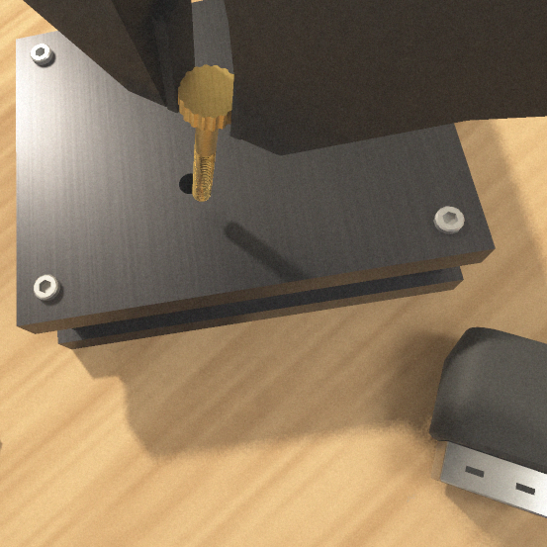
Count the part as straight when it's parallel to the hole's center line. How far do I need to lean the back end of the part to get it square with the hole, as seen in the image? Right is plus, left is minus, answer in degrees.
-10.6°
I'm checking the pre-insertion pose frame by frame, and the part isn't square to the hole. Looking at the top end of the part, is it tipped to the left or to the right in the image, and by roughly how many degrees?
To the right, about 10.6°
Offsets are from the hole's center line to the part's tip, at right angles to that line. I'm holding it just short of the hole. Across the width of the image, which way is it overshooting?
To the right.
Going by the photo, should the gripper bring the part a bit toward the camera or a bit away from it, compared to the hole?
A bit away from the camera, 5 mm.
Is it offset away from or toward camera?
Toward
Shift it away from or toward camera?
Away
